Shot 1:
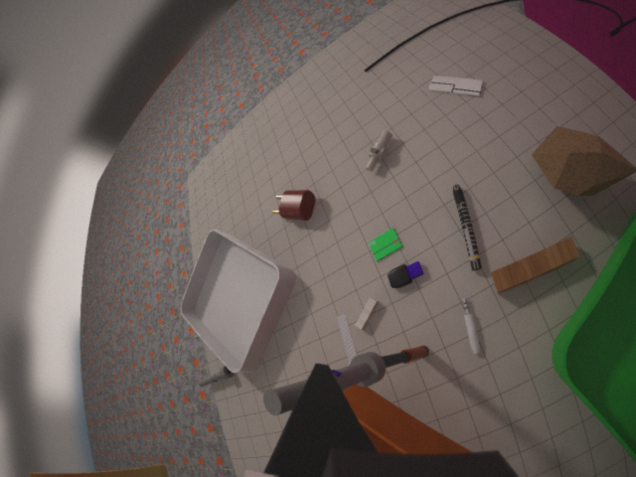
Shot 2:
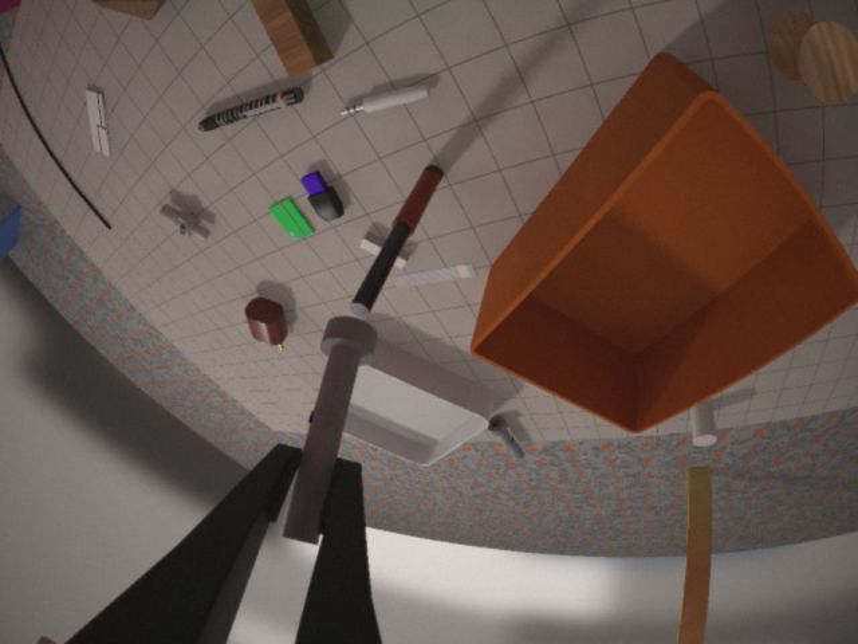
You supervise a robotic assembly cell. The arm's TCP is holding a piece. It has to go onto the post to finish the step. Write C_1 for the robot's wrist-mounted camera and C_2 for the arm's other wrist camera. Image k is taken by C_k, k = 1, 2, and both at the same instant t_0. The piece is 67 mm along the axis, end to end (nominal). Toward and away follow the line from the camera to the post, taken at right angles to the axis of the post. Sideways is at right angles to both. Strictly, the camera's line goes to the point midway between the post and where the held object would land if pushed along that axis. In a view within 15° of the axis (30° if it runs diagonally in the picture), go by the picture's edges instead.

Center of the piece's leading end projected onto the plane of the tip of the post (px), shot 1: (378, 365)
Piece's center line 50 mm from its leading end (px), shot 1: (305, 392)
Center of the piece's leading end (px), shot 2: (352, 330)
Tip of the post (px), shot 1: (378, 363)
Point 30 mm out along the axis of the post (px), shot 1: (353, 369)
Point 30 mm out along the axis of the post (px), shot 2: (322, 382)
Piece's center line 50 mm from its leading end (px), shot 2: (313, 481)
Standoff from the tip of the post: 9 mm
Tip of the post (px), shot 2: (359, 310)
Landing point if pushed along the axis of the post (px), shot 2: (362, 310)
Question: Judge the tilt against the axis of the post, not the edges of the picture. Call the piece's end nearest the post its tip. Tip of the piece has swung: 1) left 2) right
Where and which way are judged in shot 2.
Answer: 1
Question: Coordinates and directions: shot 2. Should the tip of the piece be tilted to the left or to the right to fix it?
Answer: The tip should be tilted to the right.
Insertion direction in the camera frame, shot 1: [0.58, 0.26, 0.77]
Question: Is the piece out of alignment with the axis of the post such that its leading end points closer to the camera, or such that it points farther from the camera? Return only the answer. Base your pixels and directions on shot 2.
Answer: Closer
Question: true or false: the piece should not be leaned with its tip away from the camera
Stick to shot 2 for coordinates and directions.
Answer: false
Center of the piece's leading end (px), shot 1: (371, 367)
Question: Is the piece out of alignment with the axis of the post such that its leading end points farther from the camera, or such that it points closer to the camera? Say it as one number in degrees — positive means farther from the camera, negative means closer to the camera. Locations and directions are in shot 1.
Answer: -9
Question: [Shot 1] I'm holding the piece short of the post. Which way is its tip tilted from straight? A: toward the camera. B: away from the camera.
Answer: A
